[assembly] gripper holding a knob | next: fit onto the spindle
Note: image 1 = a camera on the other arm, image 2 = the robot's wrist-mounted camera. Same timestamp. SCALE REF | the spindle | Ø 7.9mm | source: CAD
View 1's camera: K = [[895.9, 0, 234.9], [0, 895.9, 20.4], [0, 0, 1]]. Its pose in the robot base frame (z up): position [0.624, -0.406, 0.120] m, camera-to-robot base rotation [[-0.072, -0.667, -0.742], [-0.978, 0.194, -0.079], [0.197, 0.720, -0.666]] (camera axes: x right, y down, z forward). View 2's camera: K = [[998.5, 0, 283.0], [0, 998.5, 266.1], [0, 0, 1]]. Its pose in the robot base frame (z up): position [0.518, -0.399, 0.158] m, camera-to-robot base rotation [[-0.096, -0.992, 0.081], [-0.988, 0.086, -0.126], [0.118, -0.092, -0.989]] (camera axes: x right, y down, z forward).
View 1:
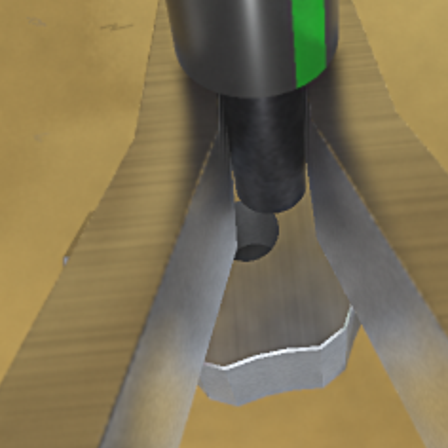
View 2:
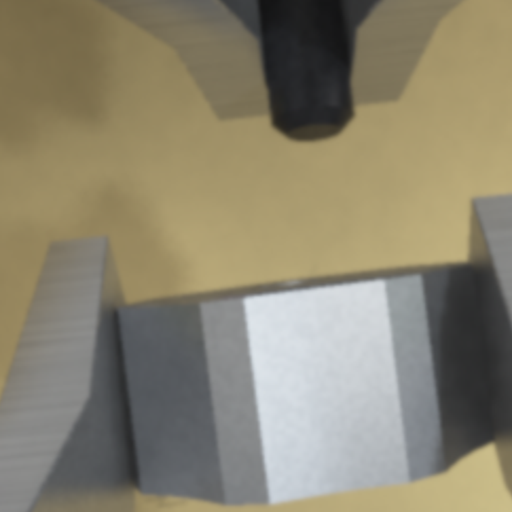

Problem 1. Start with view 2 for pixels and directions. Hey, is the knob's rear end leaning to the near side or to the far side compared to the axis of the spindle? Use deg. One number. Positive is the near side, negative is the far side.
-9

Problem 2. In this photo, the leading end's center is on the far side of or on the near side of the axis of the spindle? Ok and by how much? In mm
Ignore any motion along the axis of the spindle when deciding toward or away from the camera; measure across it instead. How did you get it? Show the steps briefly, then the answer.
View 2: leading end at (291, 283), spindle at (314, 133)
View 1: leading end at (246, 230), spindle at (271, 190)
Let g be the gap along the axis, d the offset away from view 2's camera, and s the offset to the right in view 2
s ≈ -3.7 mm
In view 2 it looks 13.7 mm out along the axis: 0.96 g + 0.28 d + 0.01 s = 13.7
In view 1 it looks 4.5 mm out along the axis: 0.58 g - 0.81 d + 0.01 s = 4.5
Solving: g = 13.2 mm, d = 3.8 mm
Answer: far side, 3.8 mm

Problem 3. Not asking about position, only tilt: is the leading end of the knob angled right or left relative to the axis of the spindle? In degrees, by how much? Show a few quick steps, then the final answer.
Leading end at (291, 283)
10 mm back along its center line: (304, 387)
If it were straight, that would be at (302, 388)
The difference has a component of 1.6 px right
At about 10.64 px/mm, that's 1.6 / 10.64 = 0.2 mm
Its rear end leans asin(0.2 / 10) = 1° that way, so its leading end points left
Answer: left, 1°
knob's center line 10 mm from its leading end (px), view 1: (252, 260)
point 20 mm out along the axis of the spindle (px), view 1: (281, 283)
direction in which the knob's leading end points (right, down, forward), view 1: [-0.10, -0.60, -0.80]
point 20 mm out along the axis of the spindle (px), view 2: (339, 347)
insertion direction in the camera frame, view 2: [-0.11, -0.98, 0.16]
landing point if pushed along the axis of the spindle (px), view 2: (276, 149)
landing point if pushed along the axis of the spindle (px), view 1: (237, 165)

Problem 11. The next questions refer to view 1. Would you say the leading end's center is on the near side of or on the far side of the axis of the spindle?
far side
